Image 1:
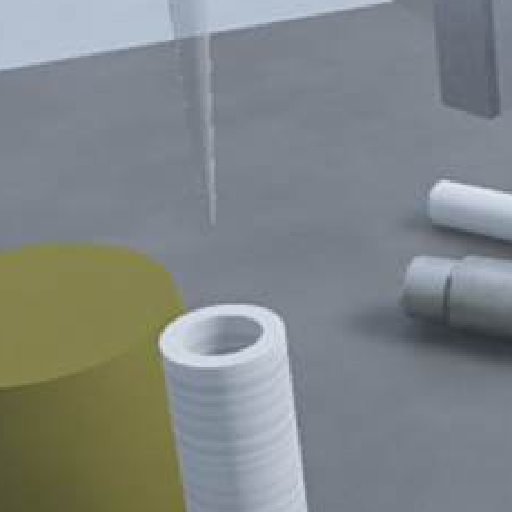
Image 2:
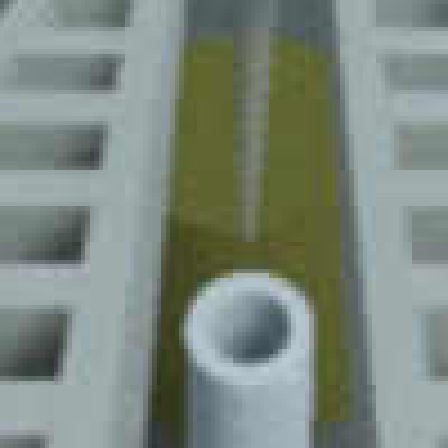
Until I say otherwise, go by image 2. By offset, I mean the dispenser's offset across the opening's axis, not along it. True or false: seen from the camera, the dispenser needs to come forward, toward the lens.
False
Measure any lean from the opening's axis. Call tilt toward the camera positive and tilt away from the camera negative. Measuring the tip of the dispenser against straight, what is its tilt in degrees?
-2°
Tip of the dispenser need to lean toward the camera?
Yes
